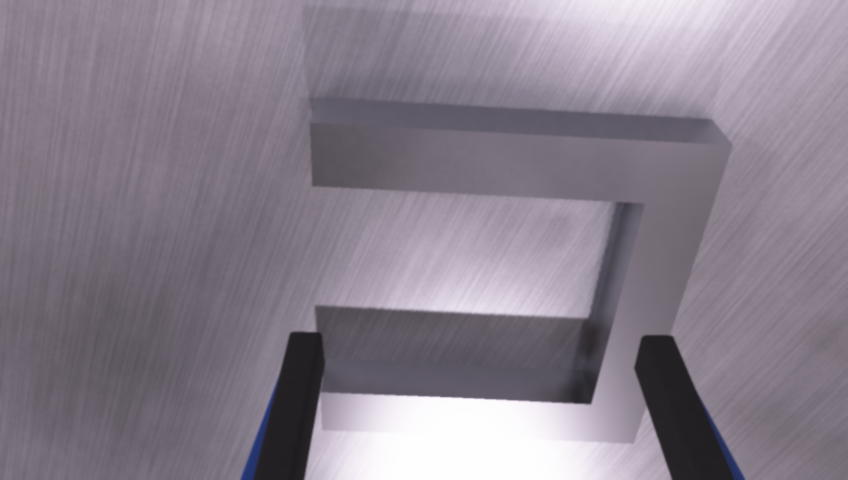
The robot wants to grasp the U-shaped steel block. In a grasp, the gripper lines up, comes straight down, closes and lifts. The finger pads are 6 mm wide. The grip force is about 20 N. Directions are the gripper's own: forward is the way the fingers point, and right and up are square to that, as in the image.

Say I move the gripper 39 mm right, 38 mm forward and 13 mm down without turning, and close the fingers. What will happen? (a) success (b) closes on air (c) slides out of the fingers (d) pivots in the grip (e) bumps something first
a

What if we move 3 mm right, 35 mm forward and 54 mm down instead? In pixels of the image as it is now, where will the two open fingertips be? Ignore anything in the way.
(367, 408) and (582, 411)

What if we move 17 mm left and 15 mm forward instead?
(249, 295) and (533, 298)

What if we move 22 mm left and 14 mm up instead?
(190, 286) and (523, 289)
